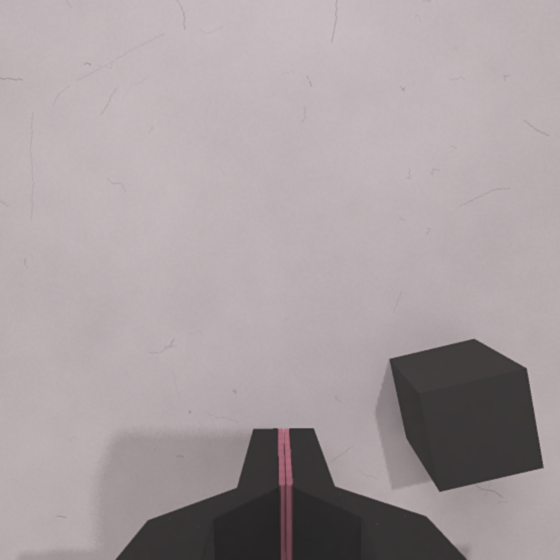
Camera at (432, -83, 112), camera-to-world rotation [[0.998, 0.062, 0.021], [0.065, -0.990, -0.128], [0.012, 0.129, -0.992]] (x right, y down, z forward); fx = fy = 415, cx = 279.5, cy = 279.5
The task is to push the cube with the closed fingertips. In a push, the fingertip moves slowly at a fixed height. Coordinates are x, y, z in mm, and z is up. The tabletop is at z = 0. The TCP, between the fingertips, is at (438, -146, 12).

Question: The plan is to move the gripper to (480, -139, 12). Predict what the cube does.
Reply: It slides, and turns counterclockwise by about 20° (seen from above).

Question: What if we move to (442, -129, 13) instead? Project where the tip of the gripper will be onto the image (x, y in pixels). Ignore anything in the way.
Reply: (304, 411)

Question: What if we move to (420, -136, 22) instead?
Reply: (210, 452)
